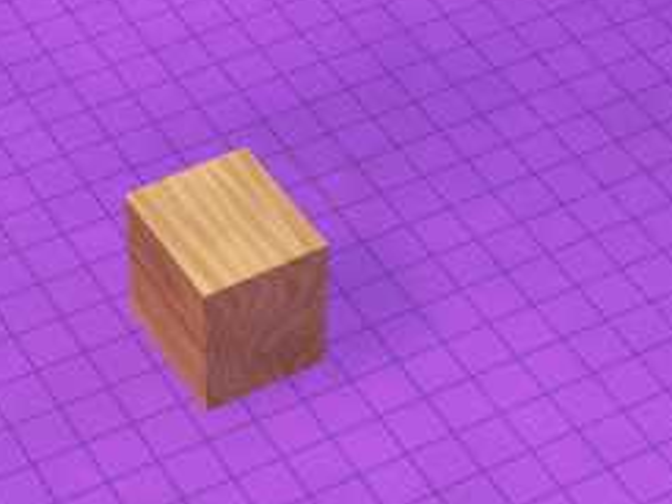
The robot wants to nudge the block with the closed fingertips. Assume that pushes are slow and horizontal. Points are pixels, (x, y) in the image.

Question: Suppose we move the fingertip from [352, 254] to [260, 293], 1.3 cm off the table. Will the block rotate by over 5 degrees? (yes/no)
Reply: no
